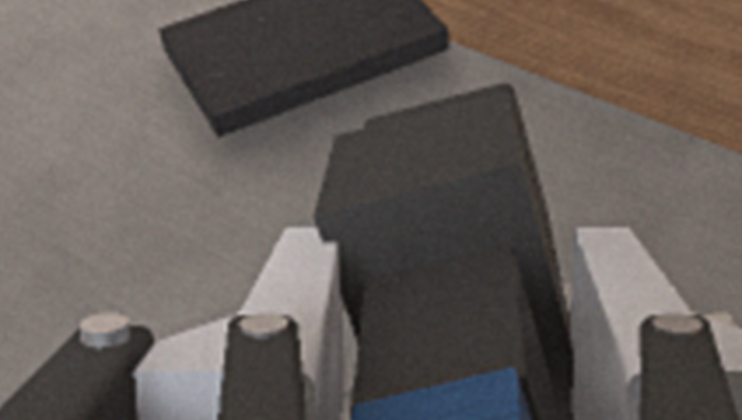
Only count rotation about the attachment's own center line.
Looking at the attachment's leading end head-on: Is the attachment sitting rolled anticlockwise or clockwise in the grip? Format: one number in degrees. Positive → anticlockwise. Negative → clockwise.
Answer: -16.2
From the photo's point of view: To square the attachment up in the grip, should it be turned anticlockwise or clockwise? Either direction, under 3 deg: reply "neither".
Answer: clockwise
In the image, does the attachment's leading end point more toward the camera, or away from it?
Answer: away
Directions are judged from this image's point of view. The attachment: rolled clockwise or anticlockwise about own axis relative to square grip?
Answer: anticlockwise
